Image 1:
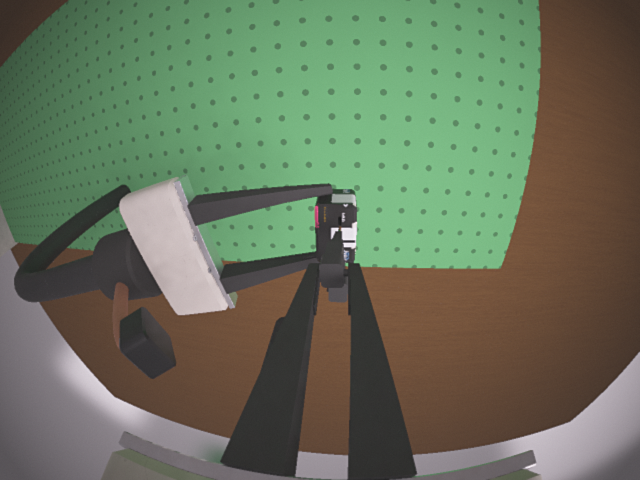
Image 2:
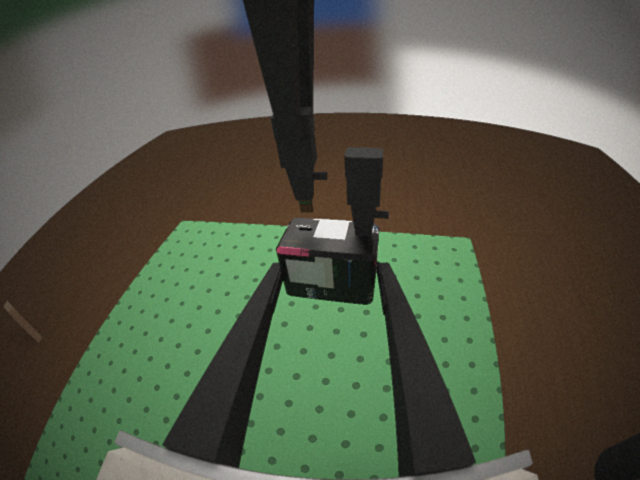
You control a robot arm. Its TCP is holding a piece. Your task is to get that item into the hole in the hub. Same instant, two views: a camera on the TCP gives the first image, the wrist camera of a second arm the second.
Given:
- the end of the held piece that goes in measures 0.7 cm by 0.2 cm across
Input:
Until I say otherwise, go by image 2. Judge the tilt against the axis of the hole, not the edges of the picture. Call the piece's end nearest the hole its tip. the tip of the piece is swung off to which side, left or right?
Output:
right
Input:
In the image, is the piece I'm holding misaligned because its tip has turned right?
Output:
Yes
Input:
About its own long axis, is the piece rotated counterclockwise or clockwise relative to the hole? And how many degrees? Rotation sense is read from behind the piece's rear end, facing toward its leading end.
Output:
4.1° counterclockwise
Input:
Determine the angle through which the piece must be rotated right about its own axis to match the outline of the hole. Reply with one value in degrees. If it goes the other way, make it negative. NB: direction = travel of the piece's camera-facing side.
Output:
-4.1
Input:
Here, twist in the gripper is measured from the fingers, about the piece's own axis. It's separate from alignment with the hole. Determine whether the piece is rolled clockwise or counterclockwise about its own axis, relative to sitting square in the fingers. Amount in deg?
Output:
2.1° counterclockwise
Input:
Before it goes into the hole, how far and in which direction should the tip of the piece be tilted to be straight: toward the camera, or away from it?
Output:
3.9° toward the camera
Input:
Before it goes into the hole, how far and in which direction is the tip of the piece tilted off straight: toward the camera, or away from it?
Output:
3.9° away from the camera
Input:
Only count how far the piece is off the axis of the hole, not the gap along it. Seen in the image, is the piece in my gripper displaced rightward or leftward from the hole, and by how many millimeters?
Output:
Rightward, 1.9 mm
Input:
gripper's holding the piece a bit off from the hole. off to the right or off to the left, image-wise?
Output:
to the right
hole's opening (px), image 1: [339, 220]
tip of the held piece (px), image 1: [340, 230]
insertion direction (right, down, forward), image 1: [0.08, -0.51, 0.86]
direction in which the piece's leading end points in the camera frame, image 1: [0.15, -0.50, 0.85]
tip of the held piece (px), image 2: [306, 211]
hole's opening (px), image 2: [305, 229]
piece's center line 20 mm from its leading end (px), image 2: [301, 177]
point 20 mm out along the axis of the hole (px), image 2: [301, 196]
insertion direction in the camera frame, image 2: [0.08, 0.79, 0.61]
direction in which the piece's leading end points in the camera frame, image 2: [0.10, 0.74, 0.67]
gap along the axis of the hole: 11.0 mm
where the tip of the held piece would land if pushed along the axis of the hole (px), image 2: [309, 228]
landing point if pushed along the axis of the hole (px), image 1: [340, 223]
